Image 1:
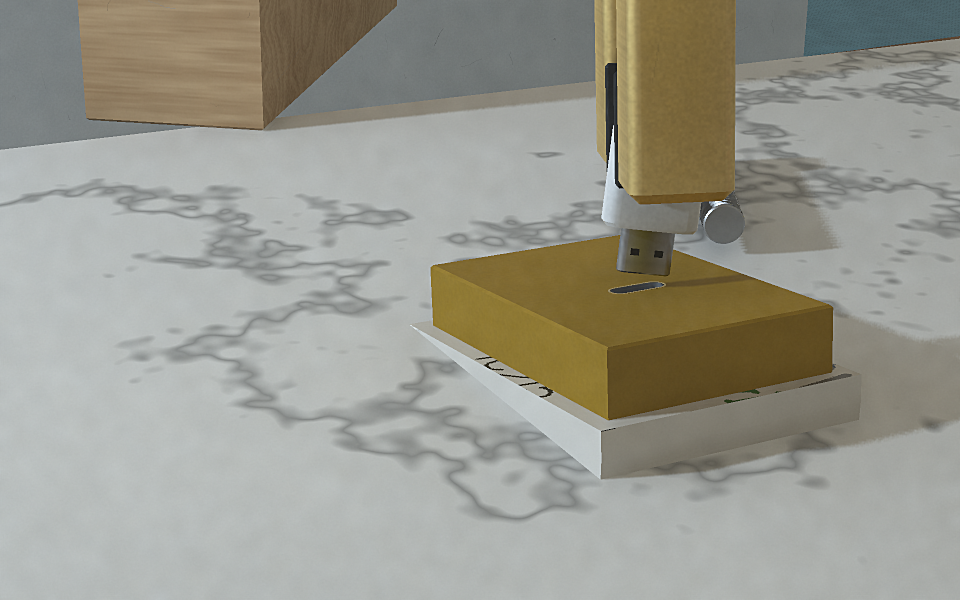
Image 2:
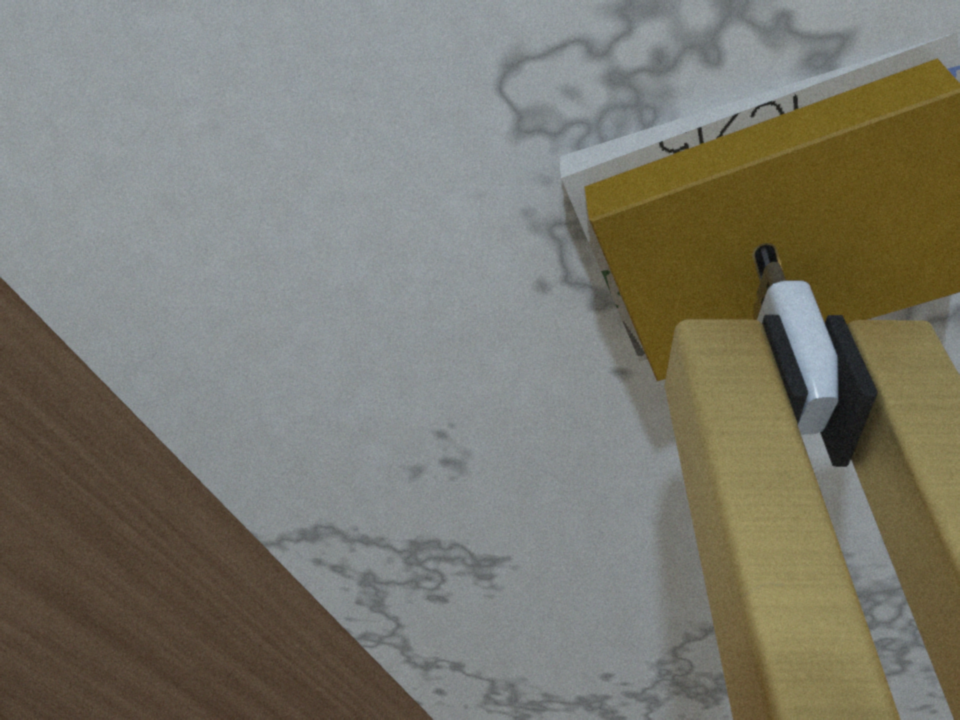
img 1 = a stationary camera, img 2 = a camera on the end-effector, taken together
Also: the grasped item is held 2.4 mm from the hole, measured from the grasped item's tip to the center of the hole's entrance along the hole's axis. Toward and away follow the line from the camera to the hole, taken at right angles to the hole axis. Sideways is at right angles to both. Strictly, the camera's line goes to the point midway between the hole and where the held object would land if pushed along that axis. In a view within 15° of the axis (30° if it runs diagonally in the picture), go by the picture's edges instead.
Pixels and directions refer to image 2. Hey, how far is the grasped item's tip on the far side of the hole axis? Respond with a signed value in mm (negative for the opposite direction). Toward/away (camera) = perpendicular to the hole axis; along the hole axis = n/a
+0.5
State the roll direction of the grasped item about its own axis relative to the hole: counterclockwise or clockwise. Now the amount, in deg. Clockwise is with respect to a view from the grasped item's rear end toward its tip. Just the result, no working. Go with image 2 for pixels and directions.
23 degrees clockwise
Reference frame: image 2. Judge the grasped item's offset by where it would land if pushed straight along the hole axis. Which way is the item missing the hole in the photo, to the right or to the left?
It's missing it to the left.
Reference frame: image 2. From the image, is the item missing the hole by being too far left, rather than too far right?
Yes
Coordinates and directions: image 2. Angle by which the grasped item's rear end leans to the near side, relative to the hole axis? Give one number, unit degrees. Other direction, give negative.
-9
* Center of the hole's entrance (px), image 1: (637, 287)
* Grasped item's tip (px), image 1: (642, 273)
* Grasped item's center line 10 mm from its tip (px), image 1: (651, 208)
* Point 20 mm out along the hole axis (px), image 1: (635, 159)
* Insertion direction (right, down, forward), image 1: [0.04, 0.96, 0.26]
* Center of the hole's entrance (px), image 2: (768, 266)
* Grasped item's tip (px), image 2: (767, 279)
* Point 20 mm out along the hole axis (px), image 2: (799, 345)
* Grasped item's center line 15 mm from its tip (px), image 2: (792, 349)
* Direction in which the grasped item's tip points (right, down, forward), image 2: [-0.05, -0.77, 0.64]
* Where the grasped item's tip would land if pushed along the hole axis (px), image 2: (764, 270)
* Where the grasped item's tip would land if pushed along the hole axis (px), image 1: (642, 288)
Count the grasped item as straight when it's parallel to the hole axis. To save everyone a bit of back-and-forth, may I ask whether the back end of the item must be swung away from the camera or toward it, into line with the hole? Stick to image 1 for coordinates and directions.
Toward
